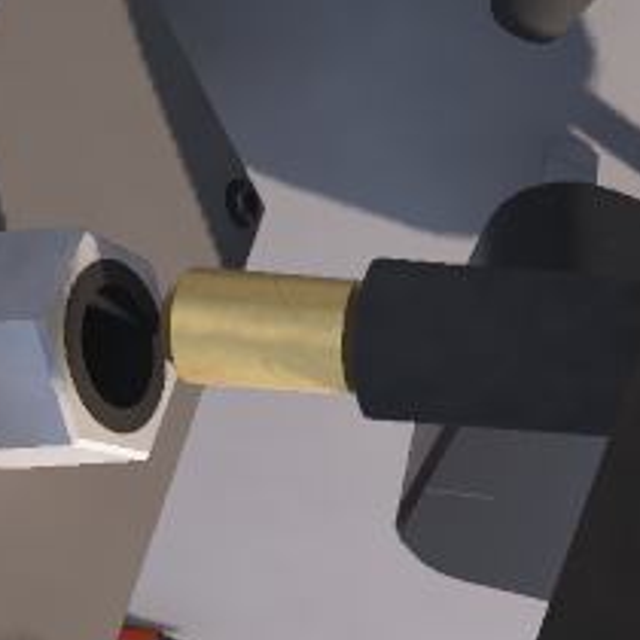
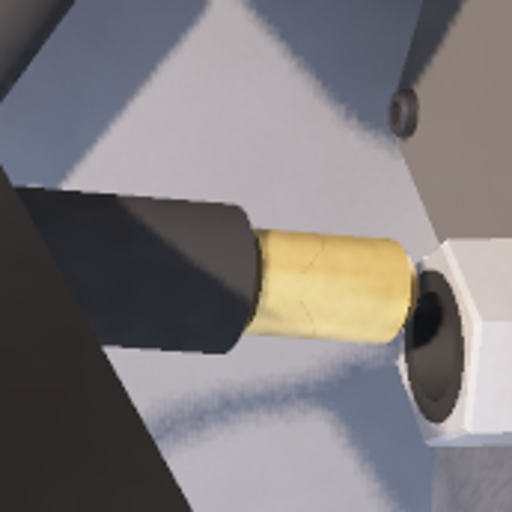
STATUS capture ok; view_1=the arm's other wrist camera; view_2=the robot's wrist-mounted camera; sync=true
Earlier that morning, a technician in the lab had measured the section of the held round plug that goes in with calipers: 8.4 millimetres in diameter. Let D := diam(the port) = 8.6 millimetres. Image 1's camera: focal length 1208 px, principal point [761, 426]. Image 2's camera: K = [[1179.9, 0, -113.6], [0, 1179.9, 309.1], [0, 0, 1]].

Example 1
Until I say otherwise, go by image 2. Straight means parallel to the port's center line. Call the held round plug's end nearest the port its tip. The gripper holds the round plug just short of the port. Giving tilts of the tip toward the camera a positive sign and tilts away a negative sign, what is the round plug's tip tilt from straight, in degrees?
-9°
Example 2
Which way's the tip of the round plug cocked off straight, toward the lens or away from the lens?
Away
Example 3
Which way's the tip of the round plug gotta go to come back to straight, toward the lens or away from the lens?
Toward
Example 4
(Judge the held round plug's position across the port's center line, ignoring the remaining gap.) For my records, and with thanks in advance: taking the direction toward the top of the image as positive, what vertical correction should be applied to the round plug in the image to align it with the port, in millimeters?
-4.2 mm
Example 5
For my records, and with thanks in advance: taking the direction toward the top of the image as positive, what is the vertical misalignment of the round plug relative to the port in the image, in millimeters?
+4.2 mm
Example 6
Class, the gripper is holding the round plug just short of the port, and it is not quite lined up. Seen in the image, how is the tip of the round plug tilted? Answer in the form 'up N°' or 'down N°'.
down 6°
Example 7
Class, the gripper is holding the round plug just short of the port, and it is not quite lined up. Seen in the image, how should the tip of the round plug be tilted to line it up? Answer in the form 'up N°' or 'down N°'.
up 6°
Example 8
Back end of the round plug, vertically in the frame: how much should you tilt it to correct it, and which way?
6°, down
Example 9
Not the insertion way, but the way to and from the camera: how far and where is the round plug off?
1.1 mm too far from the camera
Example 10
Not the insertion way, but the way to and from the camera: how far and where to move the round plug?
1.1 mm closer to the camera
